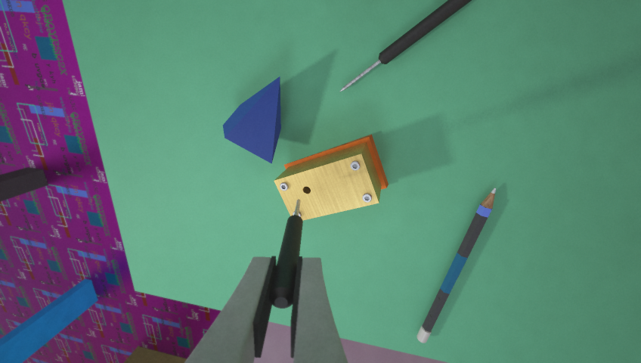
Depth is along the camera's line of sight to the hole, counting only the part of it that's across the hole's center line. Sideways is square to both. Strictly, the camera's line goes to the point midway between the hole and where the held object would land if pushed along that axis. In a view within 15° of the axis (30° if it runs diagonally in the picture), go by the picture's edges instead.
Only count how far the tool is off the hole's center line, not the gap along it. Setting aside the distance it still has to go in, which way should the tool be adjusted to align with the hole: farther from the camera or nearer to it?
Farther
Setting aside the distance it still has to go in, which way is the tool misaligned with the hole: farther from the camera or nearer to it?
Nearer
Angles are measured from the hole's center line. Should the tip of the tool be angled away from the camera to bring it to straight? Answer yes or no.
no
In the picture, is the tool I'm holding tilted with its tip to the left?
Yes
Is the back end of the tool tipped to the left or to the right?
right
